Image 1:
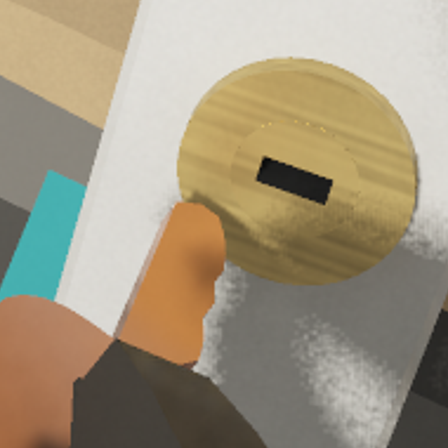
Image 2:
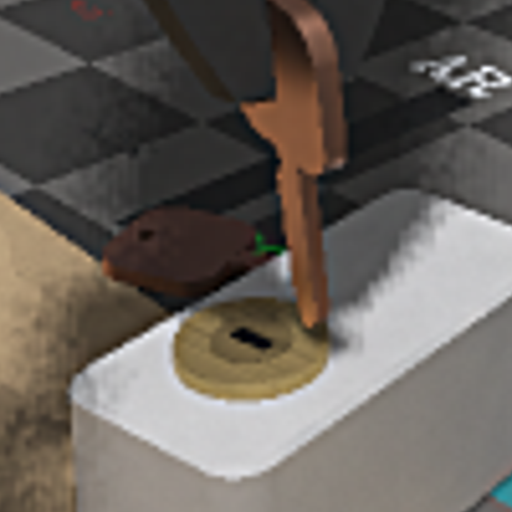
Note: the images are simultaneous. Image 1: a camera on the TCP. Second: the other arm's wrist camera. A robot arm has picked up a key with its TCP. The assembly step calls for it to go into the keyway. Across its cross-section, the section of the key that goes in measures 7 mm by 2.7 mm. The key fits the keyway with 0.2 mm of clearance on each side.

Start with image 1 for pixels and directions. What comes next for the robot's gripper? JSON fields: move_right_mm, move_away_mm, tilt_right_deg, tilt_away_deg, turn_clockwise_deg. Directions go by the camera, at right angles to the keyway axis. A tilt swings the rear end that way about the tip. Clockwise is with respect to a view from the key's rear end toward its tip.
{"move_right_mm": 7.5, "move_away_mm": -5.8, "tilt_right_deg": 0, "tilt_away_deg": 8, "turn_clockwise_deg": -17}
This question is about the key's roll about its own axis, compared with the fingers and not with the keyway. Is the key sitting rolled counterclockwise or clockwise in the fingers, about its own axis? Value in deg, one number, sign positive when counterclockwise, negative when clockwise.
+0.3
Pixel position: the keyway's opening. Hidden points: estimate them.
x=294, y=180
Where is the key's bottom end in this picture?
x=202, y=220
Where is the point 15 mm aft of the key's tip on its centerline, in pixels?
x=178, y=285
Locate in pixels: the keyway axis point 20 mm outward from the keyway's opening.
x=264, y=290
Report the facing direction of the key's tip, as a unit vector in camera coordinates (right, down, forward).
[0.18, -0.17, 0.97]
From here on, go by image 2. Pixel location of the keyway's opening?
x=252, y=339
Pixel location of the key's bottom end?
x=313, y=321
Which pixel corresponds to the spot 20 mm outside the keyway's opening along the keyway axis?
x=250, y=228
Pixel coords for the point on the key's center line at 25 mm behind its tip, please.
x=297, y=191
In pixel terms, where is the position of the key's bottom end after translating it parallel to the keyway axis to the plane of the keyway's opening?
x=313, y=339
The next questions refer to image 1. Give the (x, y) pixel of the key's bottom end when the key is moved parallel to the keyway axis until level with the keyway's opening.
x=208, y=203
